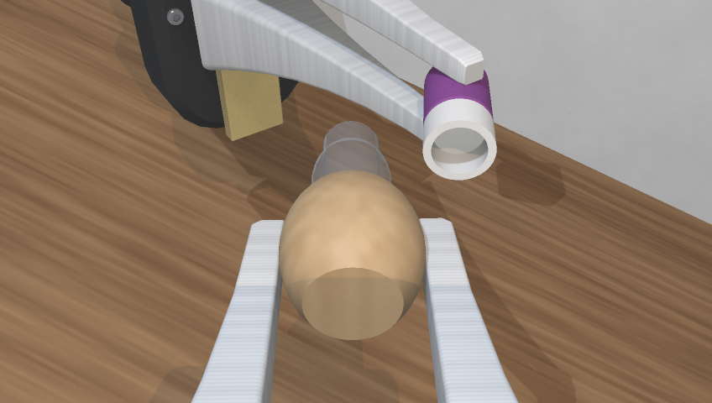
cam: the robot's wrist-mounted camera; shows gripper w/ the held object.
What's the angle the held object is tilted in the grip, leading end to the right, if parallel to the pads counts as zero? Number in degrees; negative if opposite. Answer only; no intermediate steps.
0
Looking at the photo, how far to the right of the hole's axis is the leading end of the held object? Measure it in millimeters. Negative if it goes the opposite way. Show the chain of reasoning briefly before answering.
Leading end at (350, 143), hole at (459, 151)
Gap along the axis ≈ 0.7 mm
Pushed straight in, it lands at (351, 141)
Its miss has a component of 108.6 px to the left
Scale that way ≈ 5.58 px/mm
Offset = 108.6 / 5.58 = 19.5 mm
=> -19.5
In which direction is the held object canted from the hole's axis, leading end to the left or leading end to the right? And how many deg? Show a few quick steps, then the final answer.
Leading end at (350, 143)
30 mm back along its center line: (352, 253)
If it were straight, that would be at (332, 261)
The difference has a component of 20.0 px to the right
At about 6.86 px/mm, that's 20.0 / 6.86 = 2.9 mm
Its tail end leans asin(2.9 / 30) = 6° that way, so its leading end points to the left
=> Left, 6°
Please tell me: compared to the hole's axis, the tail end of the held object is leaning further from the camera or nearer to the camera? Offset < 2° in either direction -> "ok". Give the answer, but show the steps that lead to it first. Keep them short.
If it were straight, the held object would be seen about 35° from end-on
It's seen about 32° from end-on
Its tail end leans 35 - 32 = 3° nearer to the camera, so its leading end points further from the camera
=> Nearer
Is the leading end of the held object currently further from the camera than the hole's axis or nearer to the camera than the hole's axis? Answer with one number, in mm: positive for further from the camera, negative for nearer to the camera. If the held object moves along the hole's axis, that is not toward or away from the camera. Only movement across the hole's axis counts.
-0.9
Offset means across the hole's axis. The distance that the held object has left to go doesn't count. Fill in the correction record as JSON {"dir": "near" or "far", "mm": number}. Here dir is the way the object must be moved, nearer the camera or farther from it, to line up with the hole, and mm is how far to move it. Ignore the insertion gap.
{"dir": "far", "mm": 0.9}
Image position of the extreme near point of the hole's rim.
(462, 127)
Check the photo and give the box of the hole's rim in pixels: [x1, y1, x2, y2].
[431, 127, 488, 173]
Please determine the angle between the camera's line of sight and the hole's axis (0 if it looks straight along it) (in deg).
35°
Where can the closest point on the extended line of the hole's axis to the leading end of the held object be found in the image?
(459, 153)
